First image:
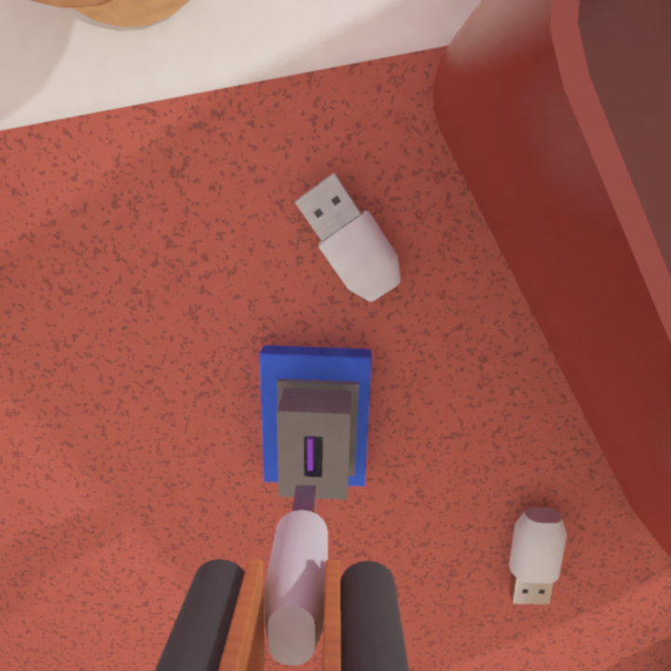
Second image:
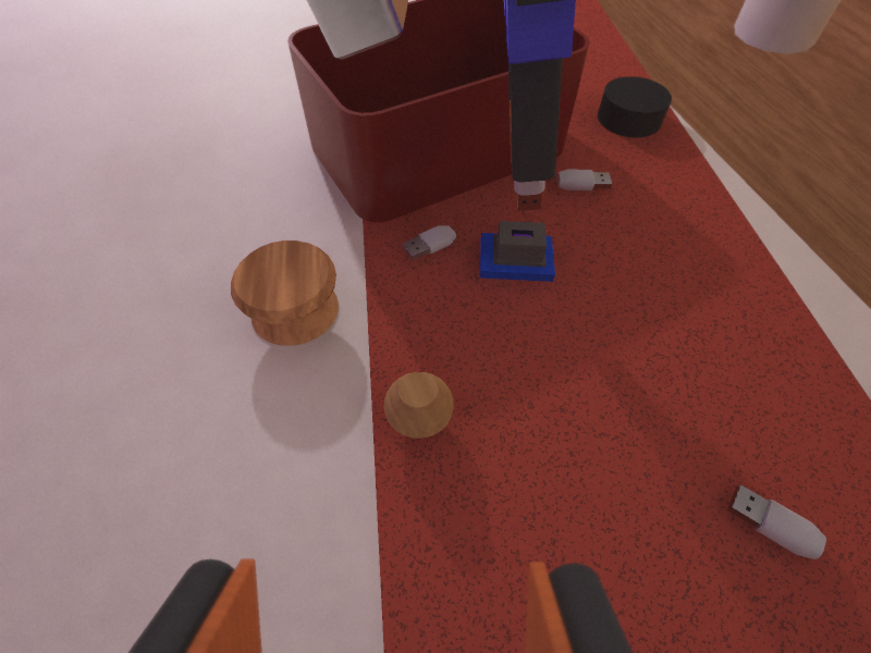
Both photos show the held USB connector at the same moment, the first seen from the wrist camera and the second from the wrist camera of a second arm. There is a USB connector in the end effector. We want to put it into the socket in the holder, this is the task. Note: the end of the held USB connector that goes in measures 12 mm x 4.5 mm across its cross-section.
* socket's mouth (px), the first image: (313, 457)
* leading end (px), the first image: (305, 509)
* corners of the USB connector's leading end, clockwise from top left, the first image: (295, 484), (316, 484), (316, 533), (296, 533)
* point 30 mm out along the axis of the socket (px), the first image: (300, 544)
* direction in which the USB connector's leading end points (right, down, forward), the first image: [0.00, -0.21, 0.98]
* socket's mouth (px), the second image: (522, 233)
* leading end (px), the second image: (529, 207)
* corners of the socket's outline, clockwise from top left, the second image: (511, 229), (533, 230), (533, 236), (511, 235)
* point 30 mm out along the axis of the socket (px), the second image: (531, 190)
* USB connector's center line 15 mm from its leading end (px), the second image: (529, 184)
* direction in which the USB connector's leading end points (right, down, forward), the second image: [0.13, 0.60, 0.79]
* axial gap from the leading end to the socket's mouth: 19 mm
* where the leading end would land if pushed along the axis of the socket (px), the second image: (524, 233)
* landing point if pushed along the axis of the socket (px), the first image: (313, 459)
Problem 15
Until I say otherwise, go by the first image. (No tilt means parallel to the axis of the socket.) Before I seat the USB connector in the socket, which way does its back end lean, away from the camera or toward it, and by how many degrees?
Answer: Toward the camera, by 8.3 degrees.
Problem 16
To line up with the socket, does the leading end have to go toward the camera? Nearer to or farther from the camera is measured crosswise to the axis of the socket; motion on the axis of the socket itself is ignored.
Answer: yes
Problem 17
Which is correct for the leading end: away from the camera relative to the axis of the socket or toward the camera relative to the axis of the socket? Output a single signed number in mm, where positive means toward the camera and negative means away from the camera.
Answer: -1
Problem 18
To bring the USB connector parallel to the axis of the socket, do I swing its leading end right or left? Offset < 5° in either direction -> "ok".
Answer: ok
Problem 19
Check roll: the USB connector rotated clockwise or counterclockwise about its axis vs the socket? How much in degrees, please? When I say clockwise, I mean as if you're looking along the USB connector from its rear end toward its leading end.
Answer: counterclockwise, 1.0°
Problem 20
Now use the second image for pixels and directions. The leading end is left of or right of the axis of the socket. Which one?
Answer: right
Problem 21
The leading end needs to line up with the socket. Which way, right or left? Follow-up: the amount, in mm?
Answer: left, 1 mm
